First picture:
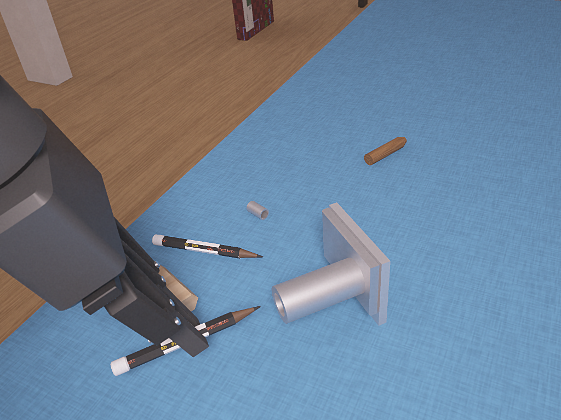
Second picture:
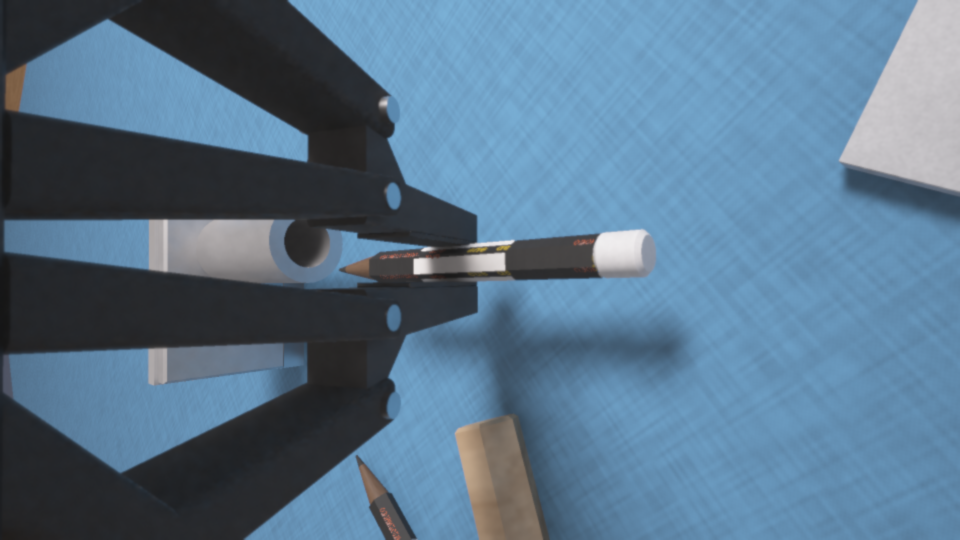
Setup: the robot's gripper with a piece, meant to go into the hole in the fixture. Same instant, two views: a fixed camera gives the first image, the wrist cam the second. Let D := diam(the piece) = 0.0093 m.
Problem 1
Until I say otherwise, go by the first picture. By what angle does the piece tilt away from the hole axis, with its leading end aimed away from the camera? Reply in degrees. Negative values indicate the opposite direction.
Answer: -1
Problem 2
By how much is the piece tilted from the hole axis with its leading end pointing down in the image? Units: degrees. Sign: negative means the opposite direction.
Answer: -2
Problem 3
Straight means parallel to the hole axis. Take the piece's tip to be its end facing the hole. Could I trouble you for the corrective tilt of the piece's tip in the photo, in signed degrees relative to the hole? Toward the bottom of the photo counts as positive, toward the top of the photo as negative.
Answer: +2°
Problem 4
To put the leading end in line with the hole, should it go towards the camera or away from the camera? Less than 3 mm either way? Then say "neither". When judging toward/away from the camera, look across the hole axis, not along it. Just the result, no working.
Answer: Towards
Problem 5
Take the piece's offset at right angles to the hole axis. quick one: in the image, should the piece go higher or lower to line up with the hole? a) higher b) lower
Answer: b
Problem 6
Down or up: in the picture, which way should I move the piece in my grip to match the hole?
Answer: down
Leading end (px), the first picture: (260, 306)
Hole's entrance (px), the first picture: (279, 304)
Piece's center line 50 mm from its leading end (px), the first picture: (189, 336)
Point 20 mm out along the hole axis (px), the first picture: (251, 315)
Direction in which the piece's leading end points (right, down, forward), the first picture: [0.90, -0.34, 0.26]
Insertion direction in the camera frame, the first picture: [0.91, -0.30, 0.27]
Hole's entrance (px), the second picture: (307, 242)
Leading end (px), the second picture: (339, 269)
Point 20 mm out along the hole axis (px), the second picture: (343, 238)
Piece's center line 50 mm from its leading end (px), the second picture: (457, 263)
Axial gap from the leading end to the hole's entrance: 10.4 mm
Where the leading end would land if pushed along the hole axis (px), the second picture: (321, 270)
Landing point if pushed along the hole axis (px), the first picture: (274, 300)
